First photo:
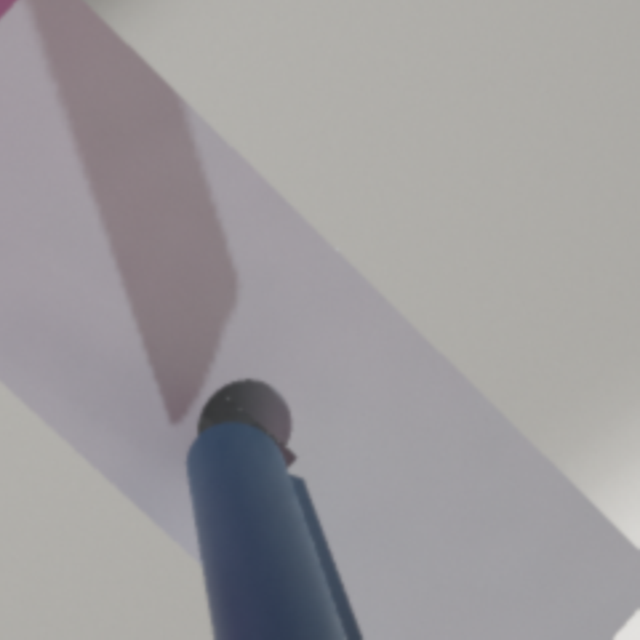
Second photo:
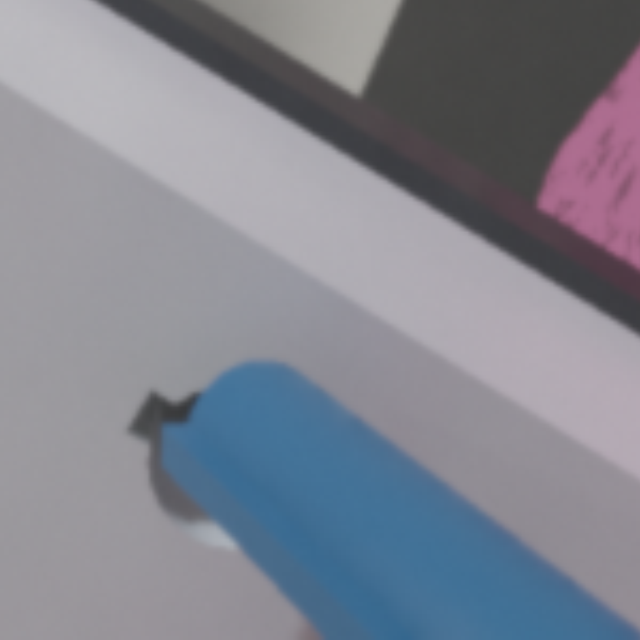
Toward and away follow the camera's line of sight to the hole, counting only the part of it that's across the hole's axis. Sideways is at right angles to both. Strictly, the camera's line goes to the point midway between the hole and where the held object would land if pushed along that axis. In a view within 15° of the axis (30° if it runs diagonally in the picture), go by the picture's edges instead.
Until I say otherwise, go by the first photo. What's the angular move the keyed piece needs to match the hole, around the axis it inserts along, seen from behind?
30.2 degrees clockwise
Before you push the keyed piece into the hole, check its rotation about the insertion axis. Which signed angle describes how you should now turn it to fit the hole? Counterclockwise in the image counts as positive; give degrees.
-30.2°
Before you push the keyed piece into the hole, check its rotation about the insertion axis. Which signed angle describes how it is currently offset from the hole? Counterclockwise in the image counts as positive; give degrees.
+30.2°
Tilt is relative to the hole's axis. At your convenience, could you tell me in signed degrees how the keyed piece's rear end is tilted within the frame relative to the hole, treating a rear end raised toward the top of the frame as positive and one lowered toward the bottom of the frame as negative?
-13.1°
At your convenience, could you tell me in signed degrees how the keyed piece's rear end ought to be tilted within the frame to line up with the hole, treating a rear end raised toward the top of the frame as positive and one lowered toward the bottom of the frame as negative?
+13.1°
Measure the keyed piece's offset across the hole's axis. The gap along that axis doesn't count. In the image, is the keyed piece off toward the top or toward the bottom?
Bottom
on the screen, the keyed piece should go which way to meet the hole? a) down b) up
b
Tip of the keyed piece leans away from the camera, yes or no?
Yes
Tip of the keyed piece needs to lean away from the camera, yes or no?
No
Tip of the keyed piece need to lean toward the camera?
Yes
